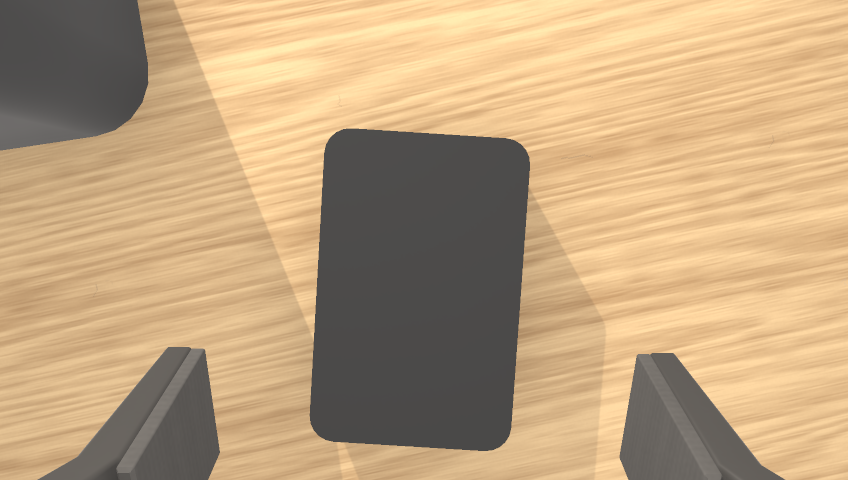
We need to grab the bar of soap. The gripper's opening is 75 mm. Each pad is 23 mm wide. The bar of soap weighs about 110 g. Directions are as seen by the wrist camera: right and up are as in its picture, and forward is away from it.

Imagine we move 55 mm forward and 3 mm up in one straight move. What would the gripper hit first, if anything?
Nothing

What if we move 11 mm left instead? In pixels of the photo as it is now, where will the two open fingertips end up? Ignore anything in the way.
(150, 401) and (563, 406)

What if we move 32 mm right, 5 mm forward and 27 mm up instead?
(391, 251) and (788, 256)

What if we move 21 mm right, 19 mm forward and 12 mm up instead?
(341, 321) and (696, 325)

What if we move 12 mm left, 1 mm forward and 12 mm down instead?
(148, 466) and (557, 471)

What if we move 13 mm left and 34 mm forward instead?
(206, 364) and (524, 368)
